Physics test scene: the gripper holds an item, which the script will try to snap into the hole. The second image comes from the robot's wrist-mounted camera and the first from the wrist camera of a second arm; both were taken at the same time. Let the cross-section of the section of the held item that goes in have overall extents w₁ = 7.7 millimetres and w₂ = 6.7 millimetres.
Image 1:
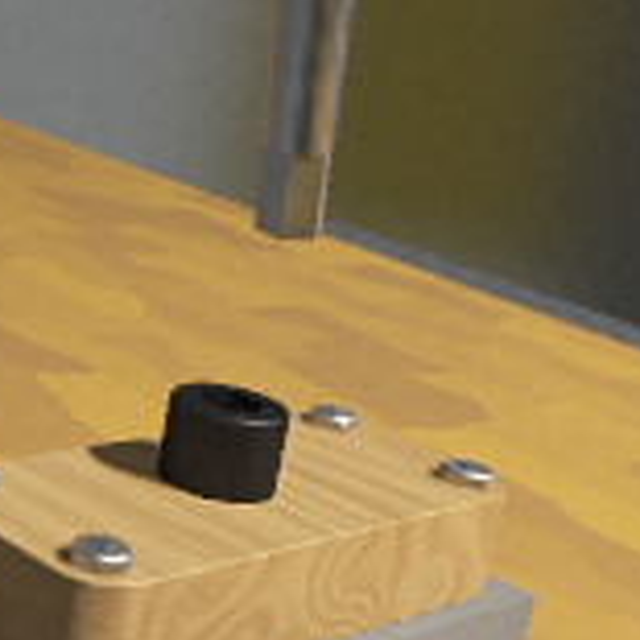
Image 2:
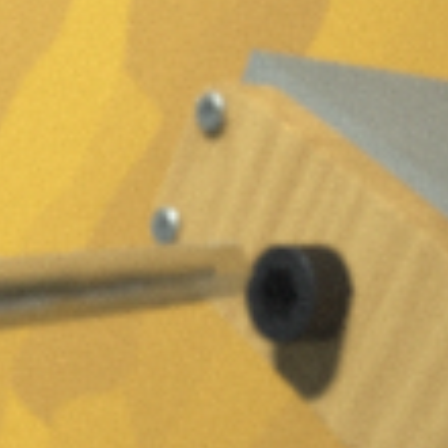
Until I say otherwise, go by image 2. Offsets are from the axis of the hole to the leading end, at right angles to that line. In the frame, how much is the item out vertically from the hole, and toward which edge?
3.5 mm, toward the top edge
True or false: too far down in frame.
False
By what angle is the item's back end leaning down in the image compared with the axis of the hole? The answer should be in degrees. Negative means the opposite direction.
3
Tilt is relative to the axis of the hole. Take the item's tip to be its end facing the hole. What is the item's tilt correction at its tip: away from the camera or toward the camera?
The tip needs 11° toward the camera.
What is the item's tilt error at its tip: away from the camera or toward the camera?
The tip is off by 11° away from the camera.
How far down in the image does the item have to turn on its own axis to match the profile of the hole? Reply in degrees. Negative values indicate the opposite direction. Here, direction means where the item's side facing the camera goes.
0
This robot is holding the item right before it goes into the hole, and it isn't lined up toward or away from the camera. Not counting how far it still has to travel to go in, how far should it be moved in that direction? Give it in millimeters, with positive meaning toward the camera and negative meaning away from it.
-10.8 mm
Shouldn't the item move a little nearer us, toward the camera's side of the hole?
No
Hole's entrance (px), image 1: (230, 401)
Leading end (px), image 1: (287, 231)
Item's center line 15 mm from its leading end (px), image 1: (302, 99)
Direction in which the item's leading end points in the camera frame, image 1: [-0.02, 0.91, 0.41]
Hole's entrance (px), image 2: (277, 294)
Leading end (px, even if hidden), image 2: (229, 268)
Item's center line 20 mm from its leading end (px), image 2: (147, 278)
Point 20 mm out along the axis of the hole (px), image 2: (190, 296)
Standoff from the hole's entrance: 23.4 mm
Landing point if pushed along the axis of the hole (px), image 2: (332, 268)
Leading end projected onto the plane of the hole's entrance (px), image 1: (248, 432)
